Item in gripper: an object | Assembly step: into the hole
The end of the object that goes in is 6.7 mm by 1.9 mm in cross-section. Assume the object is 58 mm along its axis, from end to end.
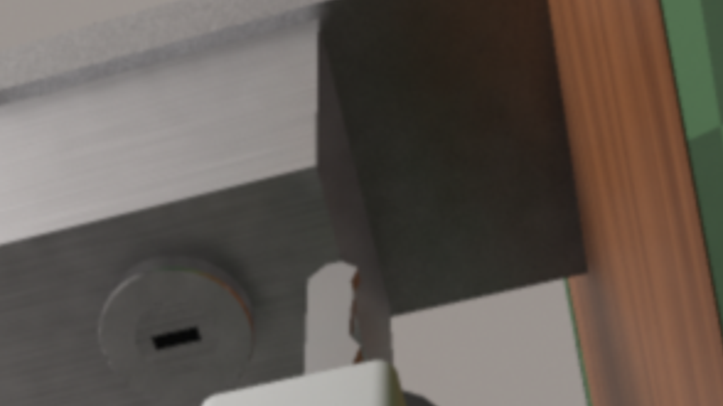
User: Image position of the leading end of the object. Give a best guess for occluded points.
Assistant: (335, 269)
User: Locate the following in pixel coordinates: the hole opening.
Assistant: (176, 338)
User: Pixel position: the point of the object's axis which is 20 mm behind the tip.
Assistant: (335, 344)
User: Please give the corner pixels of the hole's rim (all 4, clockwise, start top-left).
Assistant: (150, 336), (197, 325), (202, 340), (156, 350)
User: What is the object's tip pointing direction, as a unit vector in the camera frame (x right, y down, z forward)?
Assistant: [0.06, -0.59, 0.80]
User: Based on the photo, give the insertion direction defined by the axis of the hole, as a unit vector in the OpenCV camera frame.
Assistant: [0.05, -0.62, 0.78]
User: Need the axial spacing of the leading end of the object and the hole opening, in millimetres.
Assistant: 18.8 mm
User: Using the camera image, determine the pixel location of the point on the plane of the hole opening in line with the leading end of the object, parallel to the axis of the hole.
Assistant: (334, 206)
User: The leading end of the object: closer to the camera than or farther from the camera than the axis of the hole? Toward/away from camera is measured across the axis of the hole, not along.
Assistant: closer
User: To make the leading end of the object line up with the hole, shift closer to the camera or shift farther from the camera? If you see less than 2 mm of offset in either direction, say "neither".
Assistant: farther
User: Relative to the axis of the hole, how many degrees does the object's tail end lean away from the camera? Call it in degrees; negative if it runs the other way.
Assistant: -2
